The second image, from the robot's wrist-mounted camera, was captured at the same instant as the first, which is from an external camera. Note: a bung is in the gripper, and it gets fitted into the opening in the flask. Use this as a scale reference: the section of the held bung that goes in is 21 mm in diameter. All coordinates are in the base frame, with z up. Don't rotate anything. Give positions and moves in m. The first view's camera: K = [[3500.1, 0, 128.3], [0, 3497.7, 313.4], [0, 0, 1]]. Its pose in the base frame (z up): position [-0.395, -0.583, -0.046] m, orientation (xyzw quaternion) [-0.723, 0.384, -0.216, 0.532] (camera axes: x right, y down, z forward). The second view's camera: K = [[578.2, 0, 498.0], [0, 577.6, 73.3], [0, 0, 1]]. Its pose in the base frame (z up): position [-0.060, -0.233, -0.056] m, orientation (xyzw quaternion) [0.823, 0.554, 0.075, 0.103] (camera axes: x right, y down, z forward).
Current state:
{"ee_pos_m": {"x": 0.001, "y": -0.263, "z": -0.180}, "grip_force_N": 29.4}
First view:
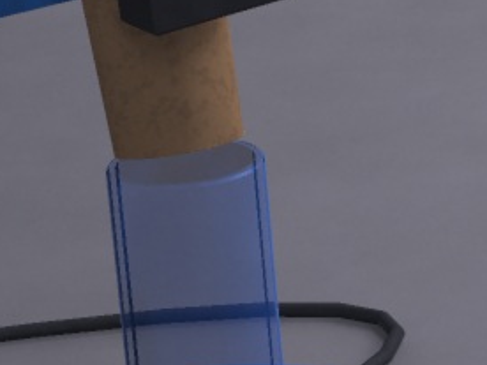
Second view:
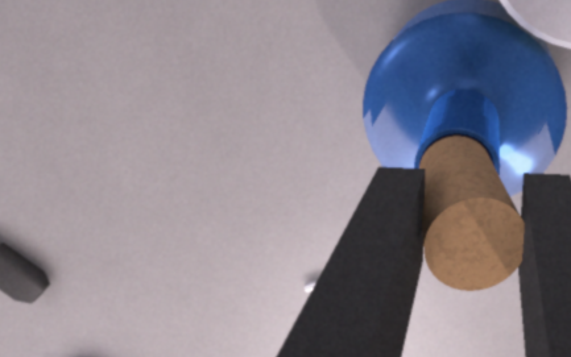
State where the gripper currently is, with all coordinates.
{"x": 0.001, "y": -0.263, "z": -0.180}
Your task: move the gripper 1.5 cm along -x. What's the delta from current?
{"x": -0.015, "y": 0.000, "z": 0.000}
